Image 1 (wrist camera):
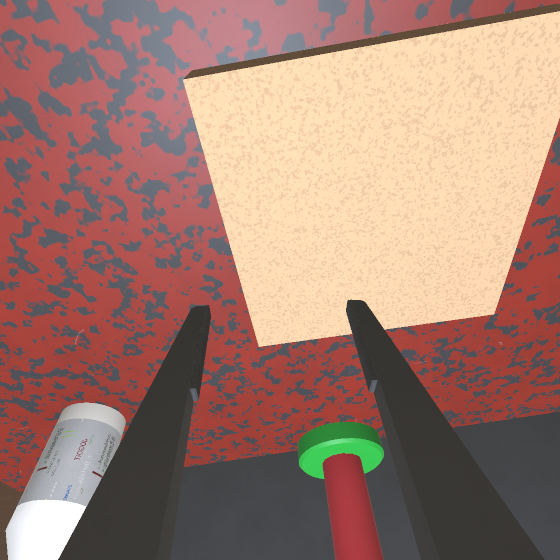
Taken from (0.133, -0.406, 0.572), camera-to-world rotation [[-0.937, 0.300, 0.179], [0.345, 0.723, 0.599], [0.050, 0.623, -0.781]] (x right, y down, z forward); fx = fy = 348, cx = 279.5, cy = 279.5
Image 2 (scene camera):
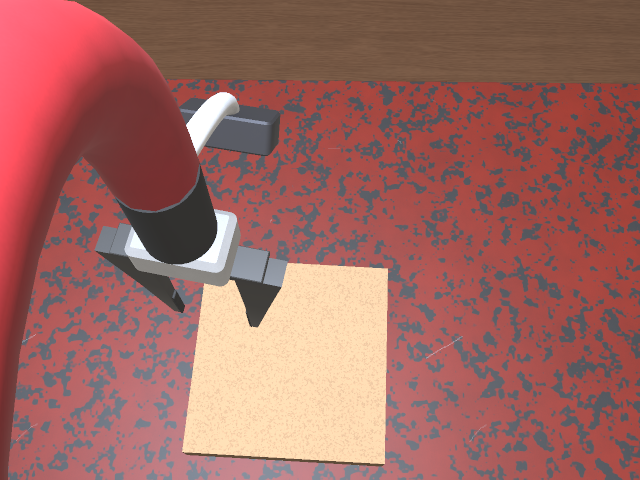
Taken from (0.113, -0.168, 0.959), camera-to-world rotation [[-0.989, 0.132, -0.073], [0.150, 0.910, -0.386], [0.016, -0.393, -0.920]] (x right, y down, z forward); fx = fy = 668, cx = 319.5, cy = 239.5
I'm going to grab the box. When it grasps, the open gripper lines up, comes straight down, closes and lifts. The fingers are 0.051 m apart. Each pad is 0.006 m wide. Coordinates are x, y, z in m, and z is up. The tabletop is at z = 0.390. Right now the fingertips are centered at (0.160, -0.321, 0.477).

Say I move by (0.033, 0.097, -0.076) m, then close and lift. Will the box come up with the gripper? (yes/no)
no
